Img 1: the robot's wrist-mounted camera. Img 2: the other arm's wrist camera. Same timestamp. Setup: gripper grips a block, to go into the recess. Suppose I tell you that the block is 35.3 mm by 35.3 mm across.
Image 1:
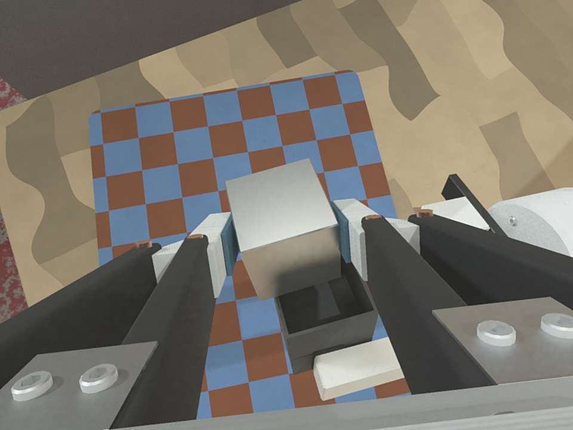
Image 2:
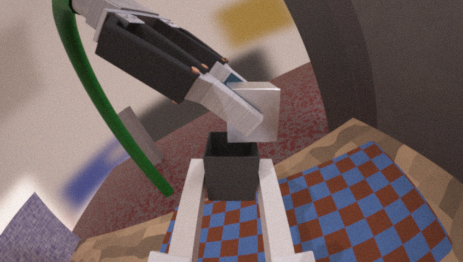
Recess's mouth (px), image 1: [318, 284]
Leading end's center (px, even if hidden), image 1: [289, 255]
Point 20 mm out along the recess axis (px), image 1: [317, 258]
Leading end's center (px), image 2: [250, 132]
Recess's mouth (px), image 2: [231, 142]
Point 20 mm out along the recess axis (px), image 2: [231, 118]
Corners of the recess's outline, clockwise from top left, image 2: [210, 132], [252, 132], [257, 156], [205, 156]
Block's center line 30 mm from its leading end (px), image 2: [250, 95]
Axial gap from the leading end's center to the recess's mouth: 4.8 mm
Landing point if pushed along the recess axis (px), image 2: [249, 137]
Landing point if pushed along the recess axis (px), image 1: [290, 261]
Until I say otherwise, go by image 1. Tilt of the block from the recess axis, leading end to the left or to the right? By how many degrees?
Right, 2.9°
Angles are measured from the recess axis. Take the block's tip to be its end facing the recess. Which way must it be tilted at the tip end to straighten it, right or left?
left
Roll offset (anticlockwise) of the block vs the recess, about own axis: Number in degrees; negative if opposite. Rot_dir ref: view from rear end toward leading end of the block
-0.1
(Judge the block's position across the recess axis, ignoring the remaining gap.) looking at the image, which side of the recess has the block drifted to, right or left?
left
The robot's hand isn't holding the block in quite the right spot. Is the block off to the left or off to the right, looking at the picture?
It's off to the left.
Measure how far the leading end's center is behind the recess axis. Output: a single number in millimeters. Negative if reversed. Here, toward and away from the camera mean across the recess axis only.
12.8
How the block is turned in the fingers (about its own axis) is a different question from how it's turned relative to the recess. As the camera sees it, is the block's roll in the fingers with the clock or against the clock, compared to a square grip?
against the clock
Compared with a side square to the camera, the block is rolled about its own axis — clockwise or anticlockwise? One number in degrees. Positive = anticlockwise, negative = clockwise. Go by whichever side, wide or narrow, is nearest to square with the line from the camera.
4.0
